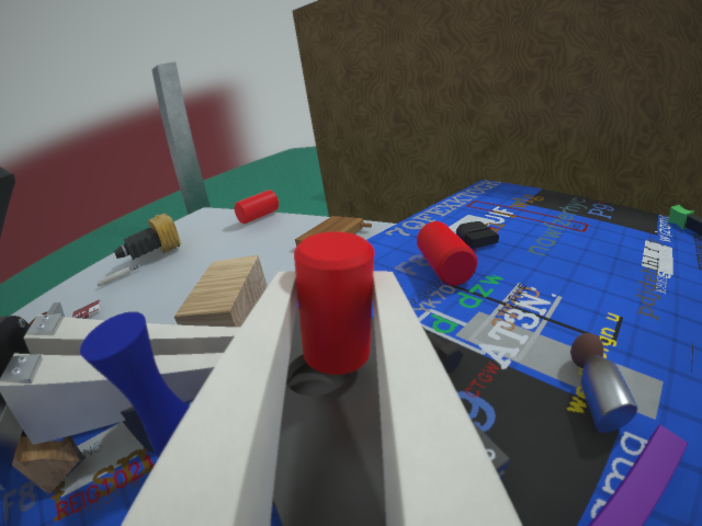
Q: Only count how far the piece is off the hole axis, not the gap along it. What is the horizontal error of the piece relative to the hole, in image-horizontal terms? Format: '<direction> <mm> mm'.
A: right 10 mm
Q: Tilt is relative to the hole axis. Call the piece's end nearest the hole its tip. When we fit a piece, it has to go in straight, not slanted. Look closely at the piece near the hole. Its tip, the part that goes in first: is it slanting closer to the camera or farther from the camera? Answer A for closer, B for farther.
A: B
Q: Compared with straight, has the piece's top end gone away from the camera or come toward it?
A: Toward
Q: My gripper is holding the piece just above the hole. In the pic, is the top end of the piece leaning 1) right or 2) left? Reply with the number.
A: 1
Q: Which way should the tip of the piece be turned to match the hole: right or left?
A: Right
